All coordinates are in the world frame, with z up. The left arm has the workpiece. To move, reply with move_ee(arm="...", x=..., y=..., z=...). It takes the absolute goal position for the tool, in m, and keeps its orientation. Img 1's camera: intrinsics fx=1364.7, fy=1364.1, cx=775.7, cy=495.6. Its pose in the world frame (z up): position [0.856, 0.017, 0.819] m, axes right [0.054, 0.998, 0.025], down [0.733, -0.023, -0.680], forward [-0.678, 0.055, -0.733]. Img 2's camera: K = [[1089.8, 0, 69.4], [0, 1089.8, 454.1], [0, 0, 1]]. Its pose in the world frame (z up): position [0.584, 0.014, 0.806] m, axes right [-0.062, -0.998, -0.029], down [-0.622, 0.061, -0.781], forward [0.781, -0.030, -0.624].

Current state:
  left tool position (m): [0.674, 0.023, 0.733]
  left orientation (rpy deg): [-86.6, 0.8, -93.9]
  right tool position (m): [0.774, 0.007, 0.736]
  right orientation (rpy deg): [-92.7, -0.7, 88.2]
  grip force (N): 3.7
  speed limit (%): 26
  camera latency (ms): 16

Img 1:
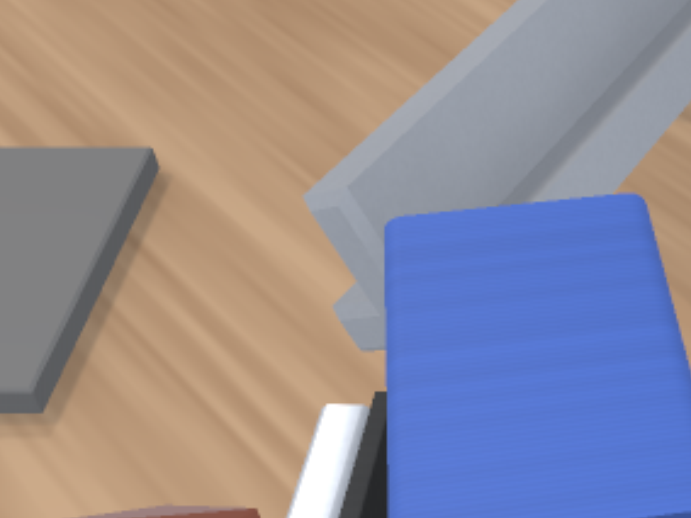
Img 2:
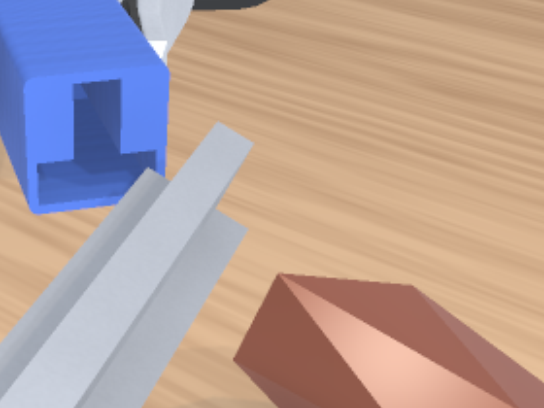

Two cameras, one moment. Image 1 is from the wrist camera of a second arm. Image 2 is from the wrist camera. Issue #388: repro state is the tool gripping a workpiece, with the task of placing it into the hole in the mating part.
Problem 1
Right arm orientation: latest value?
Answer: [-92.7, -0.7, 88.2]
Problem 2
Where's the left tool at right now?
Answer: [0.674, 0.023, 0.733]
